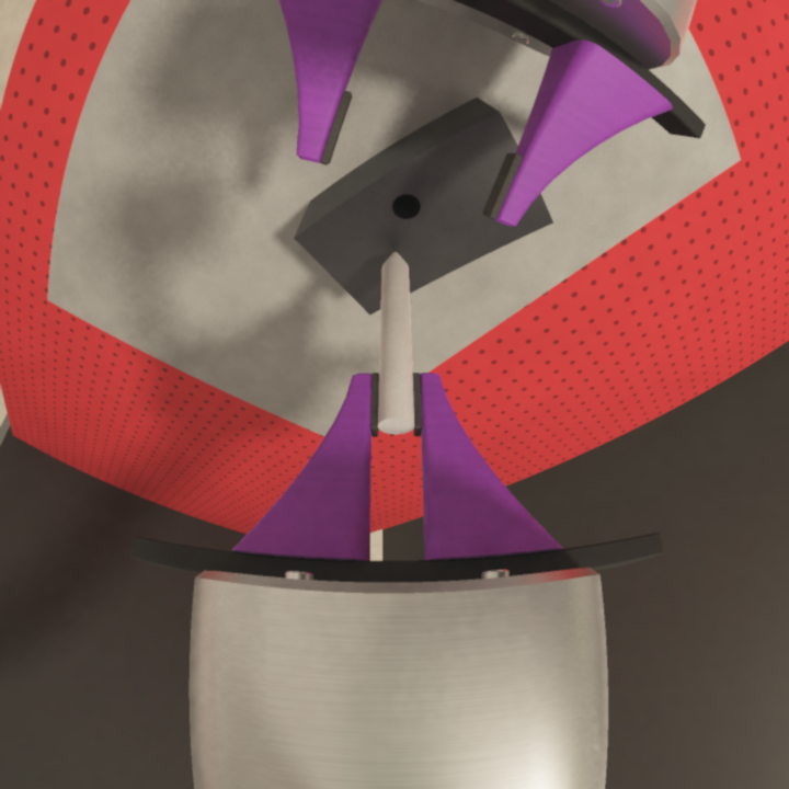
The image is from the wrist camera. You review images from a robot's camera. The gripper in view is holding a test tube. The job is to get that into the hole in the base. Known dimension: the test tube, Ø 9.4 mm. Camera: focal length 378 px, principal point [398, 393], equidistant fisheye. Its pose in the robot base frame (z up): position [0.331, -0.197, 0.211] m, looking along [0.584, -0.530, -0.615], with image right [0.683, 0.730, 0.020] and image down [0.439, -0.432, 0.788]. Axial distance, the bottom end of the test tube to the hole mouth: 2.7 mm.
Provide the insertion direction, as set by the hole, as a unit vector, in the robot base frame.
[0.00, 0.00, -1.00]

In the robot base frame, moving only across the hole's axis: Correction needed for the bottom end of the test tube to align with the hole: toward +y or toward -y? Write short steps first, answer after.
Move to the right ≈ 4.9 mm, along [0.65, 0.76, 0.00]
Move further from the camera ≈ -18.4 mm, along [0.76, -0.65, 0.00]
y: 4.9 × 0.76 + -18.4 × -0.65 = 15.7 mm
Answer: +y

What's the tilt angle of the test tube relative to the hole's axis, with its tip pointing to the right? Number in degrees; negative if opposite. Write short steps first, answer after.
Tip at [395, 254]
50 mm back along its center line: [395, 361]
If it were straight, that would be at [397, 349]
The difference has a component of 2.8 px to the left
At about 3.57 px/mm, that's 2.8 / 3.57 = 0.8 mm
Its tail end leans asin(0.8 / 50) = 1° that way, so its tip points to the right
Answer: +1

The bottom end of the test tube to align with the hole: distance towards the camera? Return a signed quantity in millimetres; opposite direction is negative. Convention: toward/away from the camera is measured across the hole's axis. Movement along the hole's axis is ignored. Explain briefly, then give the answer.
Tip at [395, 254], hole at [406, 206]
Gap along the axis ≈ 2.7 mm
Pushed straight in, it lands at [395, 251]
Its miss has a component of 43.6 px further from the camera
Scale that way ≈ 2.38 px/mm
Offset = 43.6 / 2.38 = 18.3 mm
Answer: +18.3

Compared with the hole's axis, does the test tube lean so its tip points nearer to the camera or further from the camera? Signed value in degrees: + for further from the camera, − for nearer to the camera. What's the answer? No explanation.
-6

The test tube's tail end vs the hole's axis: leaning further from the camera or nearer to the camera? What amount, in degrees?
further, 6°

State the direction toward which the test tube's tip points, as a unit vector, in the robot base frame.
[-0.07, 0.08, -0.99]
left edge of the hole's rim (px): [392, 207]
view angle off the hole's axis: 24°
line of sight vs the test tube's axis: 37°
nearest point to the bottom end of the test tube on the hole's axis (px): [406, 209]
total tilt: 6°
